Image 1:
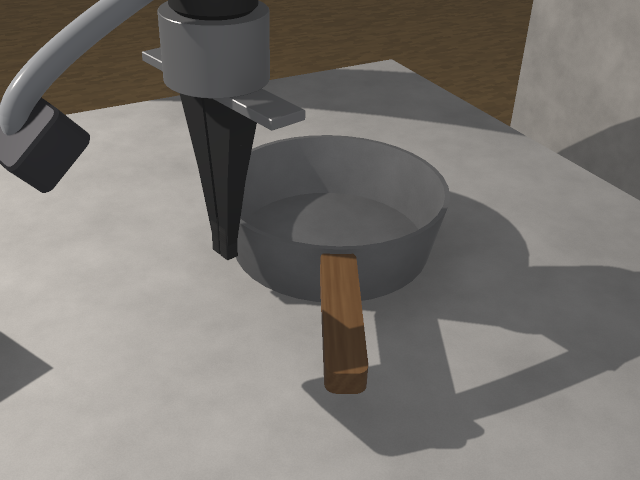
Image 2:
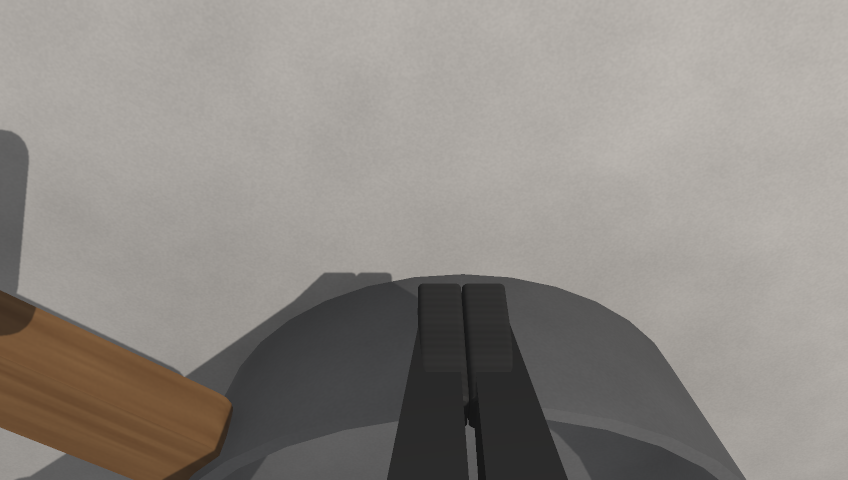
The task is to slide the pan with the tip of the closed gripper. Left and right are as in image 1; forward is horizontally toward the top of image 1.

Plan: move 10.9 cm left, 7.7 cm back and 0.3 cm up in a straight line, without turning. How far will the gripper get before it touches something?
All the way
